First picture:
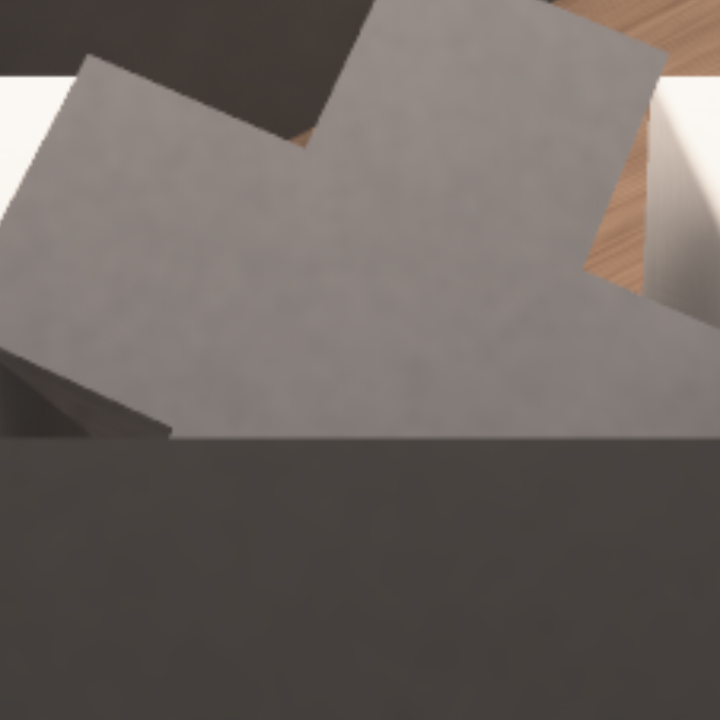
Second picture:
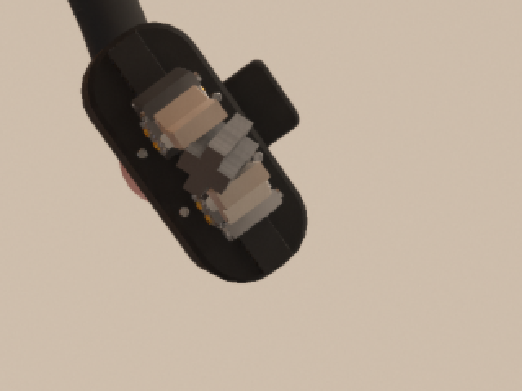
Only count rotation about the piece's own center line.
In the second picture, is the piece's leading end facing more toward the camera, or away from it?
toward

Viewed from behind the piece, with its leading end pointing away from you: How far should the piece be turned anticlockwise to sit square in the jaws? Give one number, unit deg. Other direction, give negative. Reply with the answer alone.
24
